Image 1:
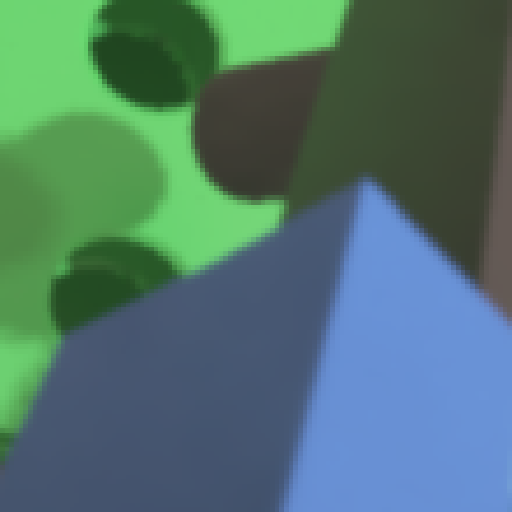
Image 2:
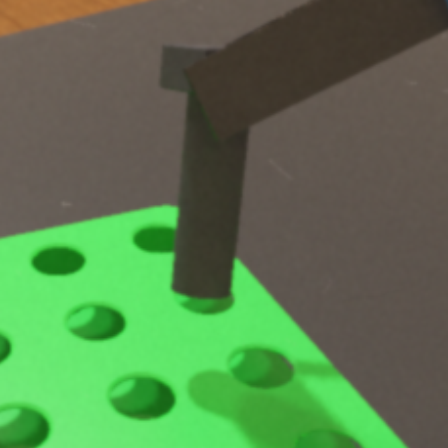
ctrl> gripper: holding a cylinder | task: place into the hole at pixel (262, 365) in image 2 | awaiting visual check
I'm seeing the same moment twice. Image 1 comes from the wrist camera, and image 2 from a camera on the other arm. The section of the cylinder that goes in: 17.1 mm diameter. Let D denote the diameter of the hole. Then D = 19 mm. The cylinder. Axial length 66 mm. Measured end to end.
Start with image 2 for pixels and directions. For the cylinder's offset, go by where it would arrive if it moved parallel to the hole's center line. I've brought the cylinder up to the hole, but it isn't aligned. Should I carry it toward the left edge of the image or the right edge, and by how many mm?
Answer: The right edge, 19 mm

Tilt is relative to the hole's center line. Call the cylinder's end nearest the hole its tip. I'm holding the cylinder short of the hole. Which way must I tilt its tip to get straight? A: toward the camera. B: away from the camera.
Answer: B

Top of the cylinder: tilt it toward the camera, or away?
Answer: Toward

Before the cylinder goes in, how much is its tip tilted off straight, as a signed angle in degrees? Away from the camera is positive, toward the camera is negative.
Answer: -20°
